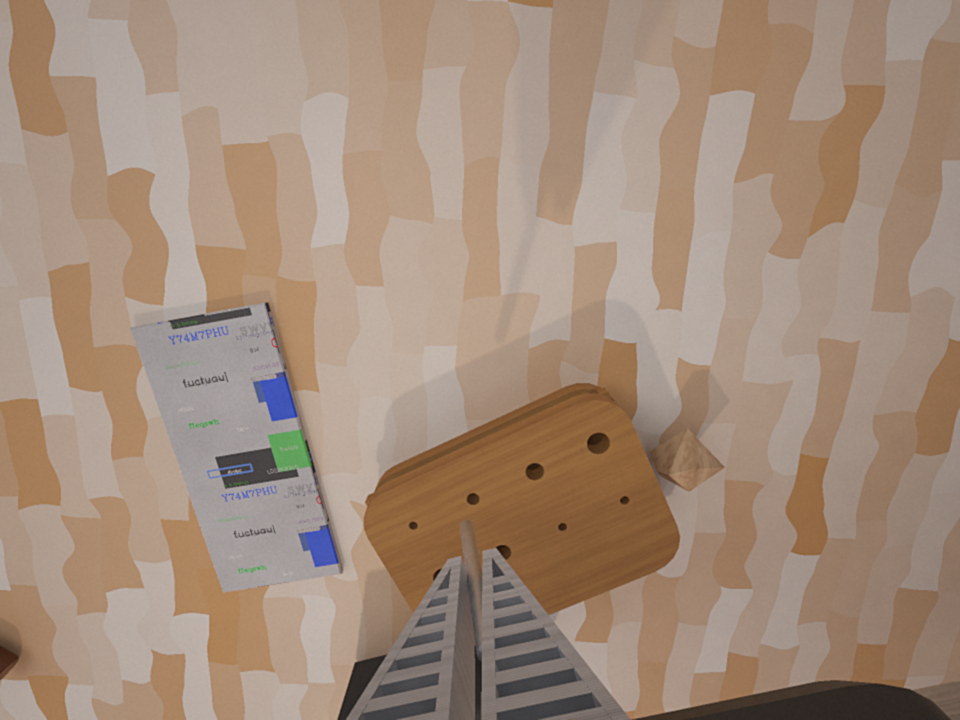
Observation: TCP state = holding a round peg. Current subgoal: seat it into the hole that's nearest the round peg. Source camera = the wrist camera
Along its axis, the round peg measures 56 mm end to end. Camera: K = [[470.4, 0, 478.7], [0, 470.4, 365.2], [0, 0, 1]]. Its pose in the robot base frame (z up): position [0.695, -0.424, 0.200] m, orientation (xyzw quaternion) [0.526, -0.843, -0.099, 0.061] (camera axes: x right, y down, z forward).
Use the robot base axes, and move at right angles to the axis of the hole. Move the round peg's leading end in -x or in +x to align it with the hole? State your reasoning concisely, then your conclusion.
Move right ≈ 1.9 mm, along [-0.48, -0.88, 0.00]
Move away from the camera ≈ -0.3 mm, along [-0.88, 0.48, 0.00]
x: 1.9 × -0.48 + -0.3 × -0.88 = -0.6 mm
Answer: -x

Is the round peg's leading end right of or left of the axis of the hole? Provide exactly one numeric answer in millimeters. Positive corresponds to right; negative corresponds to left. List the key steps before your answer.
Tip at (466, 525), hole at (473, 499)
Gap along the axis ≈ 15.5 mm
Pushed straight in, it lands at (467, 499)
Its miss has a component of 5.5 px left
Scale that way ≈ 2.91 px/mm
Offset = 5.5 / 2.91 = 1.9 mm
Answer: -1.9

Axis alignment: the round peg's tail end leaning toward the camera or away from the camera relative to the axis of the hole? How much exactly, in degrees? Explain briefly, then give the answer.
Tip at (466, 525)
30 mm back along its center line: (475, 578)
If it were straight, that would be at (462, 592)
The difference has a component of 13.2 px toward the camera
At about 3.48 px/mm, that's 13.2 / 3.48 = 3.8 mm
Its tail end leans asin(3.8 / 30) = 7° that way, so its tip points away from the camera
Answer: toward, 7 degrees

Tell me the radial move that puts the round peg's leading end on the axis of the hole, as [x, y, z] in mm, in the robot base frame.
[-0.6, -1.8, 0.0]

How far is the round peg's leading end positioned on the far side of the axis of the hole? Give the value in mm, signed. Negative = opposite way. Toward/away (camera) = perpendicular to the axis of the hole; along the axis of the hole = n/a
0.3

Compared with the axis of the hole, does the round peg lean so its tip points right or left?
left

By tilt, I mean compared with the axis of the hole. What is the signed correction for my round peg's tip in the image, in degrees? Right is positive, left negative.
6°

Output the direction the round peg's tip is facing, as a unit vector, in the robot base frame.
[-0.06, 0.15, -0.99]

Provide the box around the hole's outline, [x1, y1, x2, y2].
[466, 493, 479, 505]

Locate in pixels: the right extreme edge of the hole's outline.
(479, 499)

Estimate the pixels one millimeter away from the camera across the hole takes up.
2.6

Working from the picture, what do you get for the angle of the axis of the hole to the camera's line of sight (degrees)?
29 degrees
